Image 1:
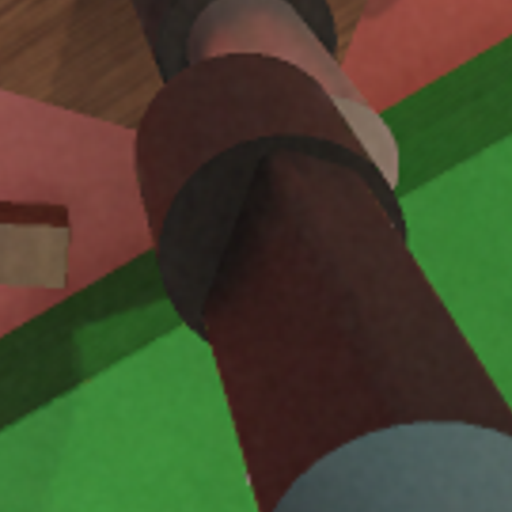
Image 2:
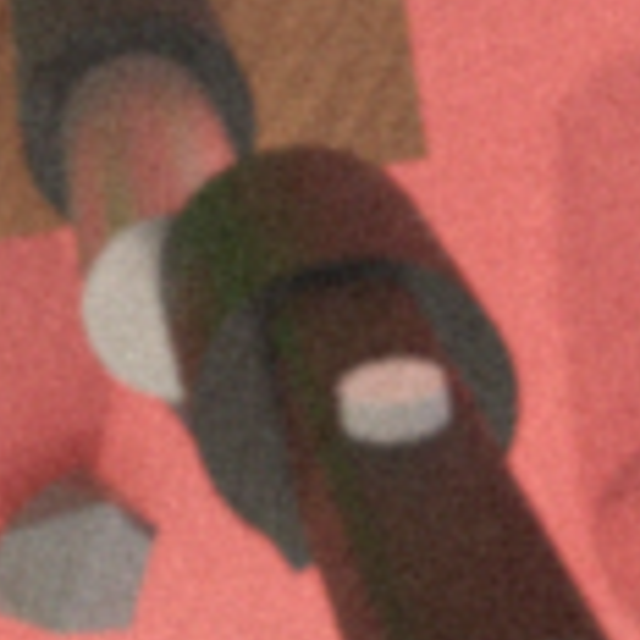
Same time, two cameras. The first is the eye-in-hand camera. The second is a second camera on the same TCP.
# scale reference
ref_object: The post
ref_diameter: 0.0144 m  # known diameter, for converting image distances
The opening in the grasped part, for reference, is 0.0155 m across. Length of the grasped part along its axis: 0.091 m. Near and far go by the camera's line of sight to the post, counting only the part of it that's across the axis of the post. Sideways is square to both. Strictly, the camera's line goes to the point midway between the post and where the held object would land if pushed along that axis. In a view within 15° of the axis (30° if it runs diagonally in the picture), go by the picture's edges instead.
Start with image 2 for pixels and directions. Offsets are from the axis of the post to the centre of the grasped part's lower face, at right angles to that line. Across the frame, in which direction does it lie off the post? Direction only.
right
